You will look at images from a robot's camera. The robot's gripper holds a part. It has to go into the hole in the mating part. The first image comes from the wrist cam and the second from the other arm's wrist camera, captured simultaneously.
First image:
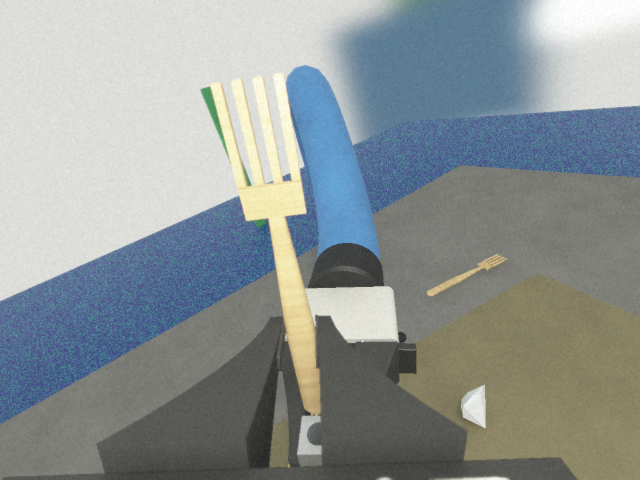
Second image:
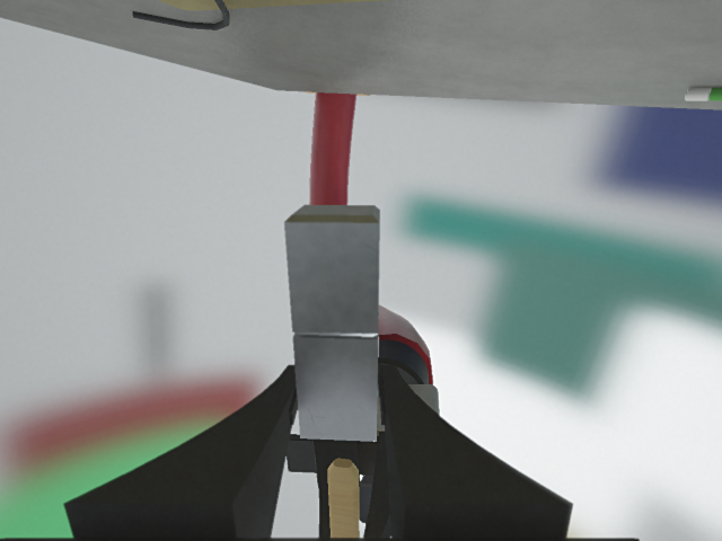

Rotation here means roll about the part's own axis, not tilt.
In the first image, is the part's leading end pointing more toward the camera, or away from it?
away
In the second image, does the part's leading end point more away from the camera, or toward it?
toward
